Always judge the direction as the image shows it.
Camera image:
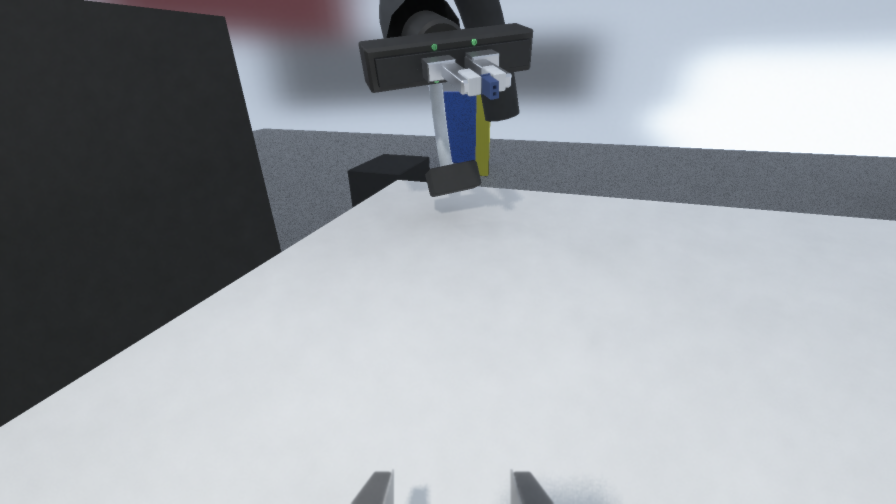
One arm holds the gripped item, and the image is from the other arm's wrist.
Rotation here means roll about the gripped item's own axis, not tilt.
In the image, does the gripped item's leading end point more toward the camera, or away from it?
Toward
